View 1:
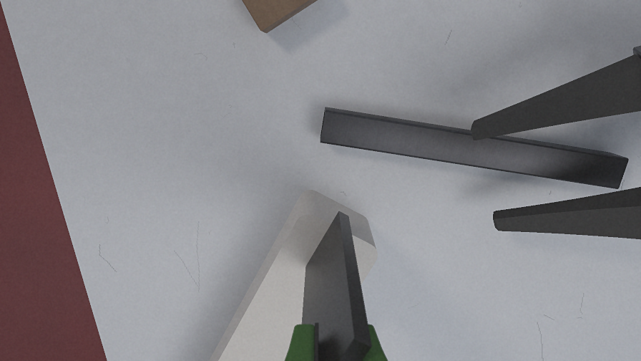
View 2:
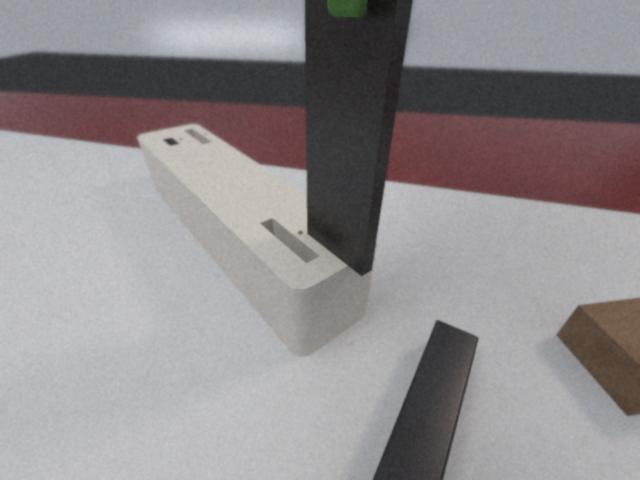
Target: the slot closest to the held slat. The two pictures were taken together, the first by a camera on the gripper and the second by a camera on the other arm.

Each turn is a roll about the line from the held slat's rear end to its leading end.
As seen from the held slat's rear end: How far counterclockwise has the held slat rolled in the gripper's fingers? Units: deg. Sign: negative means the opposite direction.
-29.1
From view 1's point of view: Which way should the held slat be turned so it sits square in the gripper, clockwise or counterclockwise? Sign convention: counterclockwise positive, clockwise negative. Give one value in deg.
29.1
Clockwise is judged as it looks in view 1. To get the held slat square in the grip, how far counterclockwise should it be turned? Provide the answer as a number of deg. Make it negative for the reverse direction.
29.1
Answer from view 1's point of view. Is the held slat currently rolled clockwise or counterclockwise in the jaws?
clockwise
